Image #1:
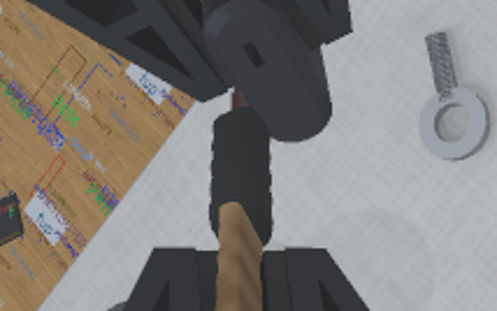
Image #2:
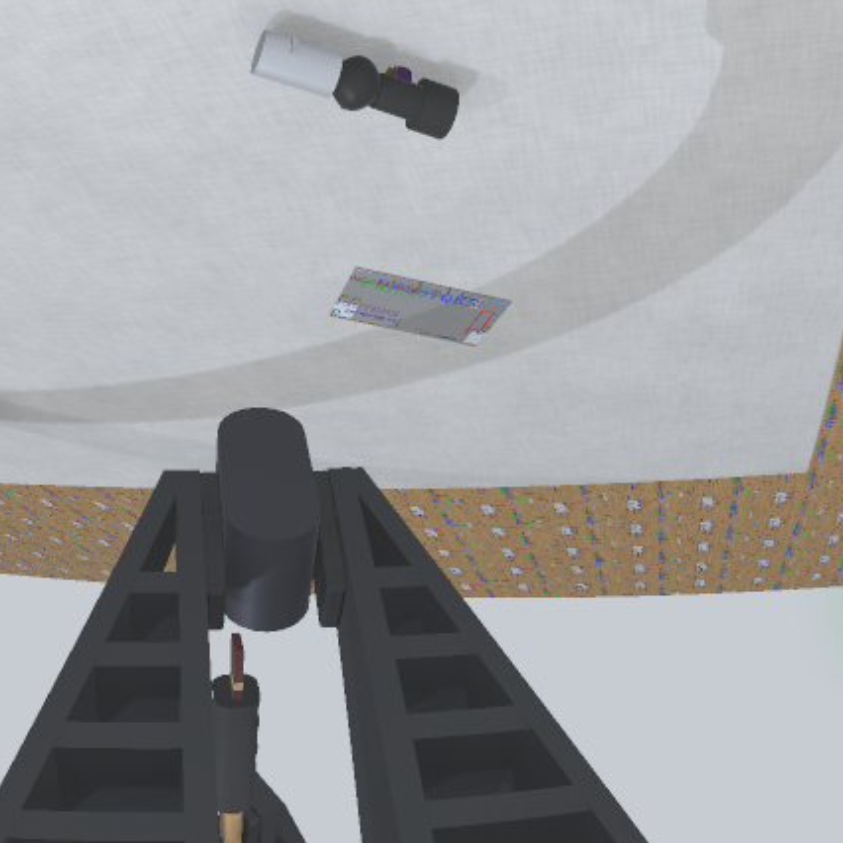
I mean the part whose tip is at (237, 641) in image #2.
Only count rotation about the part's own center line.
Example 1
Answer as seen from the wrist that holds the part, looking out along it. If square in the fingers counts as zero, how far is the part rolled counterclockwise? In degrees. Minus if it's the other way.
+28
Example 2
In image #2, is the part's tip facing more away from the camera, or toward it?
Toward
